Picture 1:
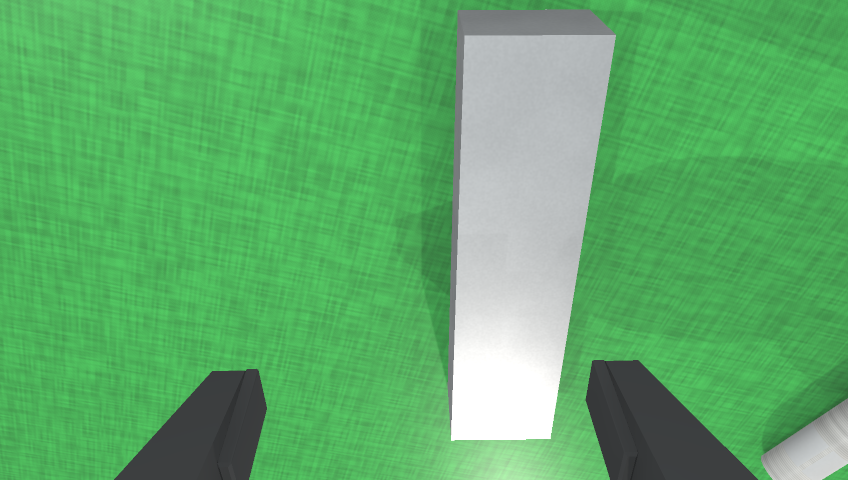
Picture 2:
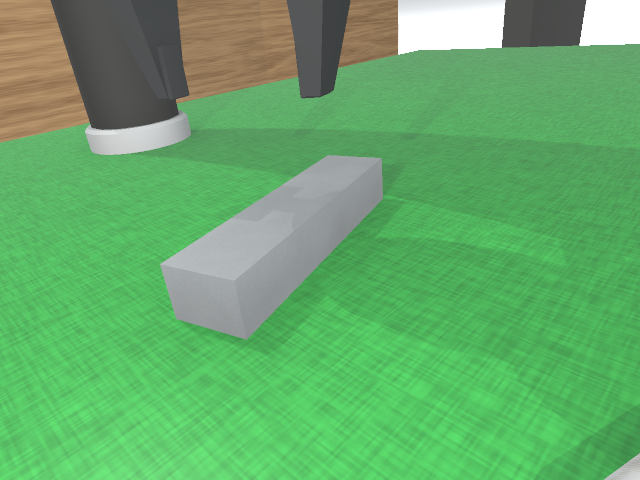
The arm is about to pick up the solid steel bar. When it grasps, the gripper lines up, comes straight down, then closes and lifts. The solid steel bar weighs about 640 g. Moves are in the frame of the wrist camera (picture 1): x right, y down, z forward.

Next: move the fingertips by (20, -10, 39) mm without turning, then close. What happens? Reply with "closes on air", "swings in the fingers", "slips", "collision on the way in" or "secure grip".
closes on air

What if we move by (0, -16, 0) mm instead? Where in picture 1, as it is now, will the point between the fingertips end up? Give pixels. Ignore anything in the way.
(425, 301)

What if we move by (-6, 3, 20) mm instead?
(401, 374)
